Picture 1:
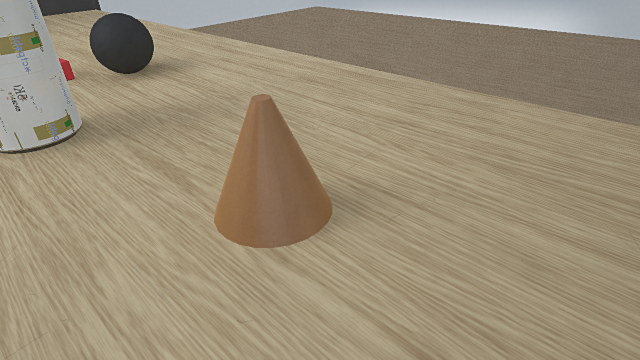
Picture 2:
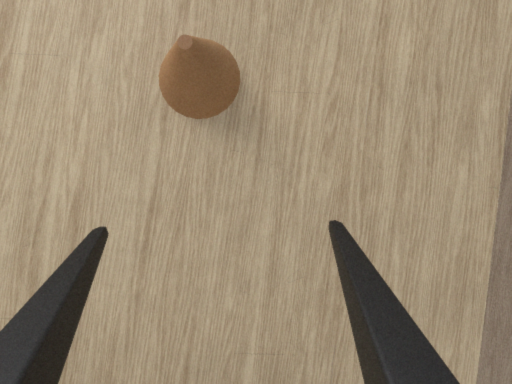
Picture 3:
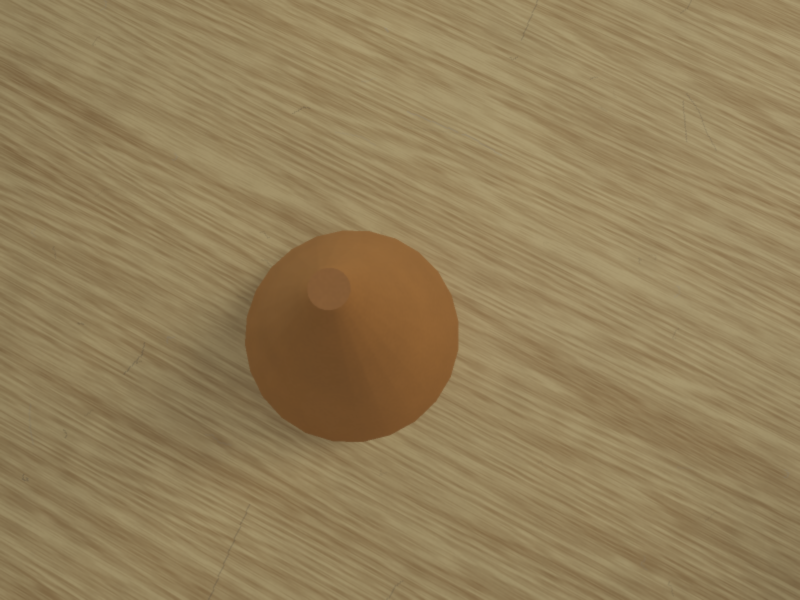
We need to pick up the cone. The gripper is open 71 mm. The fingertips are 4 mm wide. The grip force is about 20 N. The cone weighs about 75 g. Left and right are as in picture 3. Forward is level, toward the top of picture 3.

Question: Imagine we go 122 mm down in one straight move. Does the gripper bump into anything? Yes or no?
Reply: No
